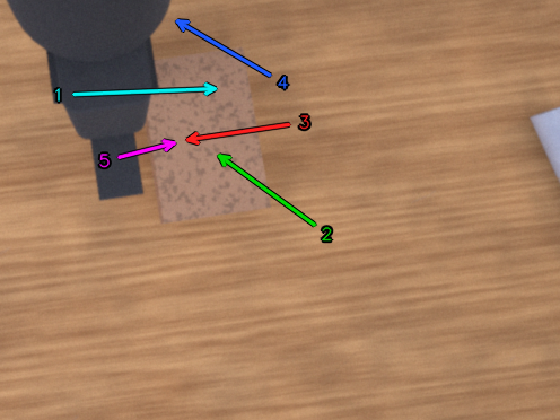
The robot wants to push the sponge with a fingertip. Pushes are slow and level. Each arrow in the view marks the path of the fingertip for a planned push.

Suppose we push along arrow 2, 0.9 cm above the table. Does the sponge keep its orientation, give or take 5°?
No
